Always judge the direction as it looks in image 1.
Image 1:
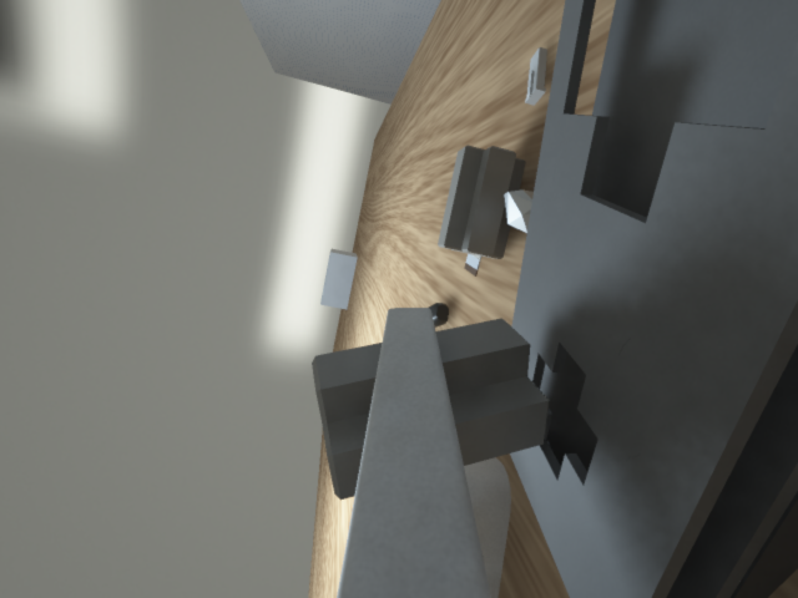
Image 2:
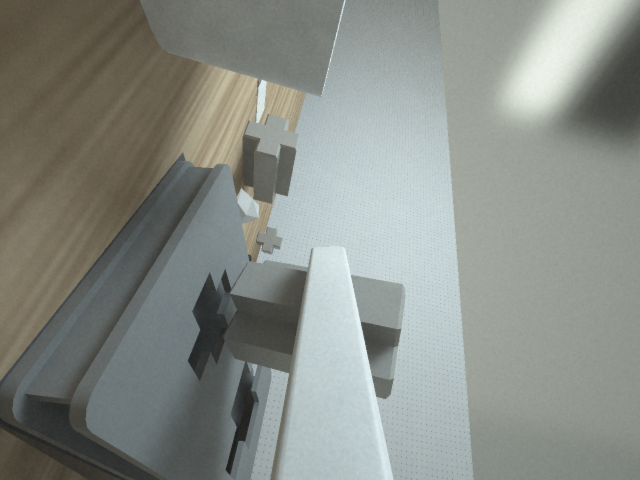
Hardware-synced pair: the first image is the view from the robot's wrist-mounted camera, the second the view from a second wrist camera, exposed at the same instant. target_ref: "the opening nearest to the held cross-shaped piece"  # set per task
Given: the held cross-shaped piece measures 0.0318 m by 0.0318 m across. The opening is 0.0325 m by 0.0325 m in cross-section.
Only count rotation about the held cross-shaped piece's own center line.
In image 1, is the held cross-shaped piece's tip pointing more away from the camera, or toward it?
away

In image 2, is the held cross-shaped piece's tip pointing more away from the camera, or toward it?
away

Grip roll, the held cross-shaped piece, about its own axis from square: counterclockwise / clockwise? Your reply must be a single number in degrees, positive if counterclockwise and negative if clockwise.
9

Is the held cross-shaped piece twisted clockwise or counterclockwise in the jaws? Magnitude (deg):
counterclockwise, 9°
